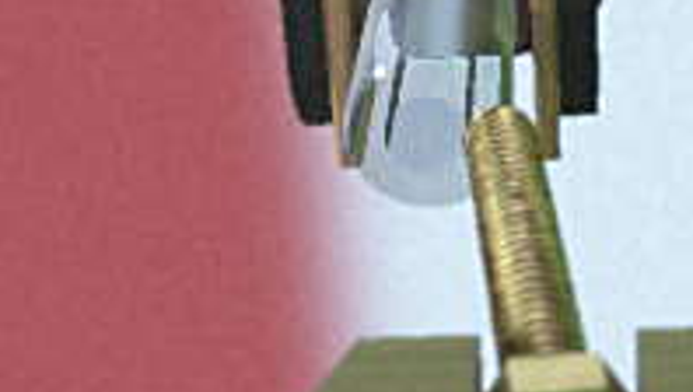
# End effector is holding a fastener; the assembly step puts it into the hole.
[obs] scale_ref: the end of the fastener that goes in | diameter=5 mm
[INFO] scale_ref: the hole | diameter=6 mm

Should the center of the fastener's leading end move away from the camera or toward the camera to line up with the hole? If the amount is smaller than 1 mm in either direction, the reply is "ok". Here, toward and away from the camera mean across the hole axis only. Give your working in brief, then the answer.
Tip at (500, 136), hole at (427, 136)
Gap along the axis ≈ 2.9 mm
Pushed straight in, it lands at (501, 117)
Its miss has a component of 24.4 px toward the camera
Scale that way ≈ 13.11 px/mm
Offset = 24.4 / 13.11 = 1.9 mm
Final answer: Away

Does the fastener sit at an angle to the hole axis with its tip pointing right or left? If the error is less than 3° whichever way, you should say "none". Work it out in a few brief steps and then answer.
Tip at (500, 136)
20 mm back along its center line: (531, 295)
If it were straight, that would be at (496, 296)
The difference has a component of 34.3 px right
At about 17.82 px/mm, that's 34.3 / 17.82 = 1.9 mm
Its back end leans asin(1.9 / 20) = 5° that way, so its tip points left
Final answer: Left
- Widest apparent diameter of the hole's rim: 87 px
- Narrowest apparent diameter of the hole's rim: 77 px
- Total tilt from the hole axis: 6°
